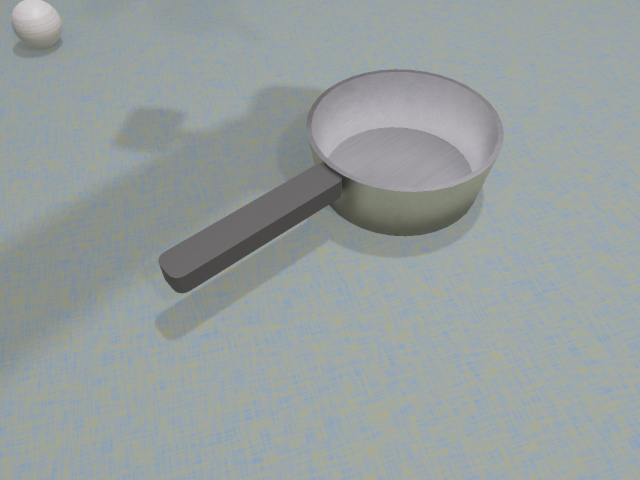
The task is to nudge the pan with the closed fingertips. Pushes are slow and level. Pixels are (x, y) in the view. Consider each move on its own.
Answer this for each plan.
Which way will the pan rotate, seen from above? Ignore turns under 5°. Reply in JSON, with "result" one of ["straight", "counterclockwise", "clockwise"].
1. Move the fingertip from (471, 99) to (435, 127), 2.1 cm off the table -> {"result": "straight"}
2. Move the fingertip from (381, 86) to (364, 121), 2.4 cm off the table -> {"result": "counterclockwise"}
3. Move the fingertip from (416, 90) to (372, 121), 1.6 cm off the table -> {"result": "counterclockwise"}
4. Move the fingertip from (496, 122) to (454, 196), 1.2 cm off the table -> {"result": "clockwise"}
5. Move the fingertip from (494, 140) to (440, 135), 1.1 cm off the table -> {"result": "counterclockwise"}
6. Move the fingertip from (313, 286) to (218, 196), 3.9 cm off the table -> {"result": "clockwise"}
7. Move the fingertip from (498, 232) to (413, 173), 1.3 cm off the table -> {"result": "counterclockwise"}
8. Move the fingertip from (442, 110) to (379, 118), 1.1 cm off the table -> {"result": "counterclockwise"}
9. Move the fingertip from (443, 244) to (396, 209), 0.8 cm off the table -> {"result": "clockwise"}
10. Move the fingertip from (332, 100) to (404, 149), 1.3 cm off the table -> {"result": "clockwise"}
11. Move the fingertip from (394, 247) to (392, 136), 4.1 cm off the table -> {"result": "straight"}
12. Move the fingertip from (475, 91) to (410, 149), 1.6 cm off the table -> {"result": "straight"}
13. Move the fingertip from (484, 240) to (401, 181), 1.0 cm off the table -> {"result": "straight"}
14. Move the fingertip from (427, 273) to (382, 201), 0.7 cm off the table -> {"result": "clockwise"}
